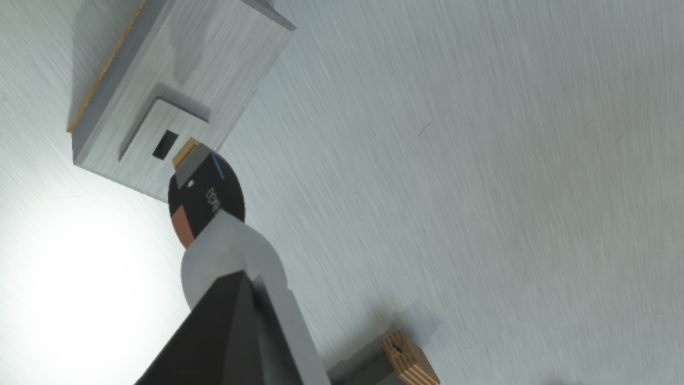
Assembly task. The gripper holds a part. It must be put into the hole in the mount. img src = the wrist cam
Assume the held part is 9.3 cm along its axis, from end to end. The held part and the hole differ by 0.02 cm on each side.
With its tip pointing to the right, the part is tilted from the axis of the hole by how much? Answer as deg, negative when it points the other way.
1
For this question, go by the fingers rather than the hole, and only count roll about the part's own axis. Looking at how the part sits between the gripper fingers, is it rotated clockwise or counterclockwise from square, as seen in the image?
Counterclockwise
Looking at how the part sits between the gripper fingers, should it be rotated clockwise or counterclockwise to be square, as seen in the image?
Clockwise
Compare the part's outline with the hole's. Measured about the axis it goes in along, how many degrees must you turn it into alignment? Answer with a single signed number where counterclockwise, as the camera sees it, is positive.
+8 degrees
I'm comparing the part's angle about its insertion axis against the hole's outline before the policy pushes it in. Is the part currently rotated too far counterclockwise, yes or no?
No.
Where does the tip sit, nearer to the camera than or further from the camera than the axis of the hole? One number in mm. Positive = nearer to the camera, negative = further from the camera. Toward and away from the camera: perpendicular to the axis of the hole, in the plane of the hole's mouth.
1
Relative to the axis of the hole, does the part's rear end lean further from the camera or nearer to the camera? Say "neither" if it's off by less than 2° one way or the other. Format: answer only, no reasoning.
neither
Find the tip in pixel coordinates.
(186, 151)
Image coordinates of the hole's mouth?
(165, 145)
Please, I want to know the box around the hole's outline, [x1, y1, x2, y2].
[151, 129, 179, 160]
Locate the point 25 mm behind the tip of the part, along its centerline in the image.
(203, 198)
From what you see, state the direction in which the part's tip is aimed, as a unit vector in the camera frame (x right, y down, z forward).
[-0.25, -0.45, 0.86]
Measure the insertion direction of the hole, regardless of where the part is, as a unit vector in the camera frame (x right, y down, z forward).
[-0.27, -0.43, 0.86]
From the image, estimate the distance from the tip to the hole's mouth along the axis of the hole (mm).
10 mm
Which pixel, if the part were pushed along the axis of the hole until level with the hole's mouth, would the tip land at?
(179, 135)
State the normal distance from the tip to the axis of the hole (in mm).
5 mm
